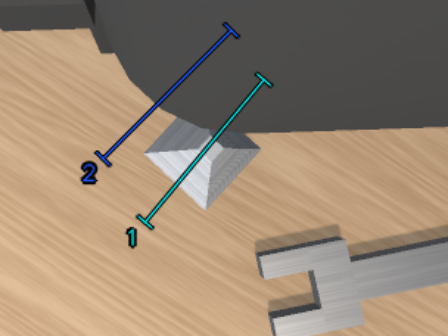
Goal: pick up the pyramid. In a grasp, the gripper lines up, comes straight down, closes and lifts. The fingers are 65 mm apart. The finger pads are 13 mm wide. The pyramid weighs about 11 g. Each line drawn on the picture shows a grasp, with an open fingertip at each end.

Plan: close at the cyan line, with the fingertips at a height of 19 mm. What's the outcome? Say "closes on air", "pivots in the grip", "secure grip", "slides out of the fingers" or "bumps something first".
secure grip
